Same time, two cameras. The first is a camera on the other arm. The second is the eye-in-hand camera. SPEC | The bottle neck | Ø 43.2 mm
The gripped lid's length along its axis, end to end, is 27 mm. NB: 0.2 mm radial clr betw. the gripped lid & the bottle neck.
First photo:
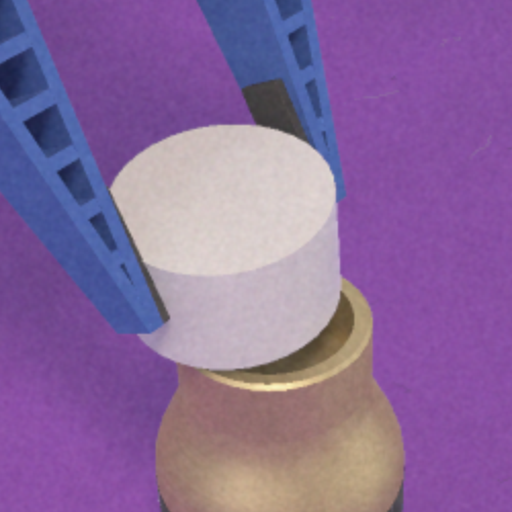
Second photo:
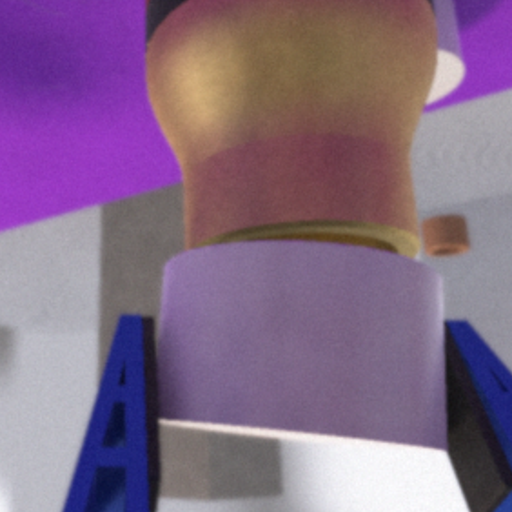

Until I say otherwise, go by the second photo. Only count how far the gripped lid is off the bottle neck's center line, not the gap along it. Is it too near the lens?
Yes
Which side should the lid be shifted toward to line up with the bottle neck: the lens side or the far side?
the far side
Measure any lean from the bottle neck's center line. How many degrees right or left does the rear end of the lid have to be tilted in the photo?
5.6° right.
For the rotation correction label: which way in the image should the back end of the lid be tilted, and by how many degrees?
Right, 5.6°
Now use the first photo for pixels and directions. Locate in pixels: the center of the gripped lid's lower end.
(232, 290)
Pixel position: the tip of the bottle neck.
(272, 319)
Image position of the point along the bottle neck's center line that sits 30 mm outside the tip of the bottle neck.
(266, 205)
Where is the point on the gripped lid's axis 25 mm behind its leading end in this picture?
(220, 202)
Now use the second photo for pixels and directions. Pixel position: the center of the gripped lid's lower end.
(295, 278)
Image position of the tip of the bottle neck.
(298, 261)
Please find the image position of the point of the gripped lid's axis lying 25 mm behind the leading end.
(291, 424)
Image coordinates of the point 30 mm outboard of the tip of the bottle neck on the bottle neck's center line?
(310, 425)
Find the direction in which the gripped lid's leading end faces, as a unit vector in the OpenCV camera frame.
[0.11, -0.95, 0.28]
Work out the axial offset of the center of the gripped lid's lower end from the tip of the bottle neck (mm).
6 mm
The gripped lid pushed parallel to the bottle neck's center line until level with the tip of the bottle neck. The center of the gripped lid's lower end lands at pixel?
(293, 248)
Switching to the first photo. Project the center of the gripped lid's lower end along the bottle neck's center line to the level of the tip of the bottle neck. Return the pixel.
(234, 310)
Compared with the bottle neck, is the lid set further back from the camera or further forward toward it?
Further back
